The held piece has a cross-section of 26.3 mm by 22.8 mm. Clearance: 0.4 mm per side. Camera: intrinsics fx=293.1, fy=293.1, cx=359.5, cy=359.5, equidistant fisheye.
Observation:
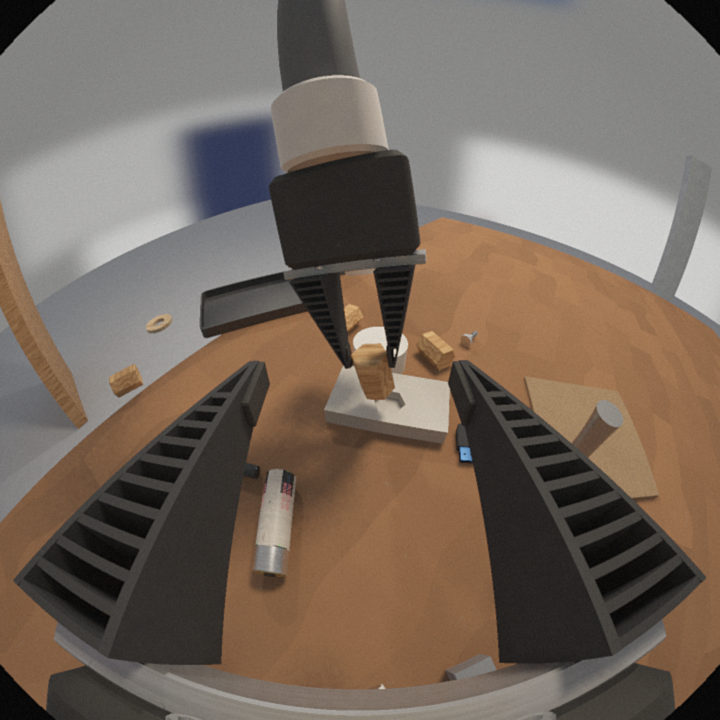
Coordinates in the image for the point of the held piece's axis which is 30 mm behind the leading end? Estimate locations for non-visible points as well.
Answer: (370, 360)
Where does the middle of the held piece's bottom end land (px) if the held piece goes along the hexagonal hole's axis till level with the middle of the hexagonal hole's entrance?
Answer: (376, 405)
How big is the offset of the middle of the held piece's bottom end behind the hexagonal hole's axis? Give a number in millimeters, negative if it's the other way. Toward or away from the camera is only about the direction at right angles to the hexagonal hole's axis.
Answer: -6
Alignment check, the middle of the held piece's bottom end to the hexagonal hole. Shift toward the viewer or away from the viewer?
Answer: away
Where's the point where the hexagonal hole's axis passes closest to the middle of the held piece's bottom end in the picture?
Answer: (391, 384)
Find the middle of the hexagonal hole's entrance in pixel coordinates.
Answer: (389, 401)
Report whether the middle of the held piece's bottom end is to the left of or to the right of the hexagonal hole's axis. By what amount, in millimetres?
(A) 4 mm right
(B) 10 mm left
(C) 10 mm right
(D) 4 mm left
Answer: B
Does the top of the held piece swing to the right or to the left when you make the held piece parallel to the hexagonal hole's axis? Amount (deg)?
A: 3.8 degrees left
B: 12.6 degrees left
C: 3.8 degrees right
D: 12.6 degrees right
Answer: D
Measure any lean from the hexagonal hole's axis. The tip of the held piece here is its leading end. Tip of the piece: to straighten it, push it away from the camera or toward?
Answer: Toward
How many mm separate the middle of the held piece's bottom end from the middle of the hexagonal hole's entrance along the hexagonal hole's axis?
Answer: 20 mm
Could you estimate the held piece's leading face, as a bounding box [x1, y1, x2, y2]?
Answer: [363, 377, 393, 399]
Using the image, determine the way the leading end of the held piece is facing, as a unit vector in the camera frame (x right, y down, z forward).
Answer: [0.22, 0.71, 0.67]
